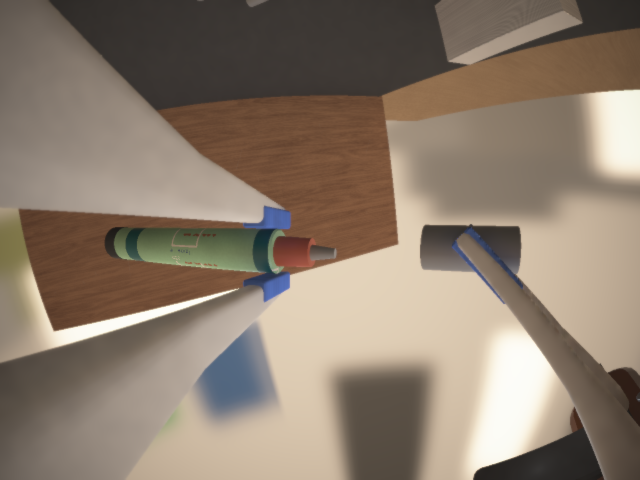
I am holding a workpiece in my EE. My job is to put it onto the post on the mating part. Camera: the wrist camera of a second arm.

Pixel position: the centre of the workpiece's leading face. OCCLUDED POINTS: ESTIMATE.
(424, 247)

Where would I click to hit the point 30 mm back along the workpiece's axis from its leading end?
(514, 249)

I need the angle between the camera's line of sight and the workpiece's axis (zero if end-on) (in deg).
80.1°

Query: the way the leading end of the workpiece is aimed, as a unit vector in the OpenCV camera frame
[-0.87, -0.02, 0.49]

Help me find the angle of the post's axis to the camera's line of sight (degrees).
76.4°

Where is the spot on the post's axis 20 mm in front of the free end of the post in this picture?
(397, 255)

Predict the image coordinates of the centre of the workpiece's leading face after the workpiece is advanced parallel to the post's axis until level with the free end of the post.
(339, 245)

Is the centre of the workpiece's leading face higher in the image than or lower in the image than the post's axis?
Higher

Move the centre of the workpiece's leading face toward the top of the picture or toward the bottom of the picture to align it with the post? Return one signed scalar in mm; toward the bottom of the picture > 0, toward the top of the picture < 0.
2.8

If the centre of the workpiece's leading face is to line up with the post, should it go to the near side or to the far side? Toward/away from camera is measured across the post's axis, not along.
Near side

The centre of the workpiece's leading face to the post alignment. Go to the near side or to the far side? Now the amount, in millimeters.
Near side, 6.1 mm

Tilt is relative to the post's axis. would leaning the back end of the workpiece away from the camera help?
yes
